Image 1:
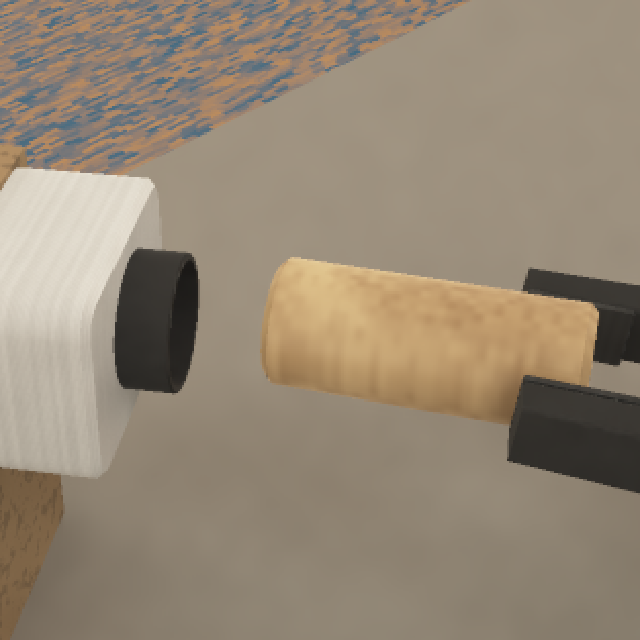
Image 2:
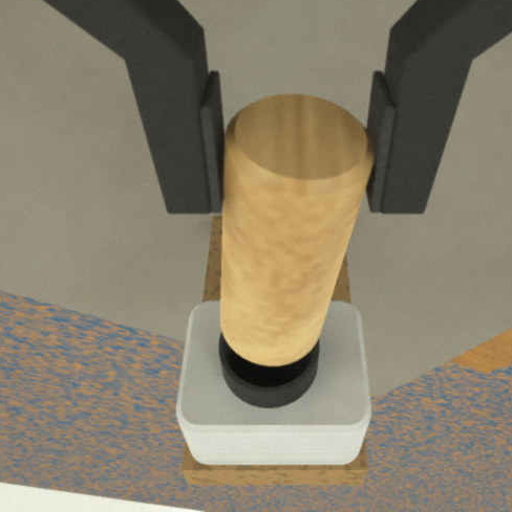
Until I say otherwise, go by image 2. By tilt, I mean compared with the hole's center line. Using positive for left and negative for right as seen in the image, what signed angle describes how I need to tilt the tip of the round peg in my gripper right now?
-5.9°
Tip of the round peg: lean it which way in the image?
Right
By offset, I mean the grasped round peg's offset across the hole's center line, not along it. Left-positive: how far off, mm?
-0.7 mm
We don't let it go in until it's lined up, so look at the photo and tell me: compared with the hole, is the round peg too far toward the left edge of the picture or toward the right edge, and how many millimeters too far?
Toward the right edge, 0.7 mm
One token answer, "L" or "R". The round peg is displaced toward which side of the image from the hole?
R
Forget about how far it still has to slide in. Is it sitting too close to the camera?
Yes
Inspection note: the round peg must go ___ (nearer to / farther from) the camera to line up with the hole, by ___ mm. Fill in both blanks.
Farther from, 4.0 mm
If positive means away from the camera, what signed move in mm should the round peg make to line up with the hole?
+4.0 mm
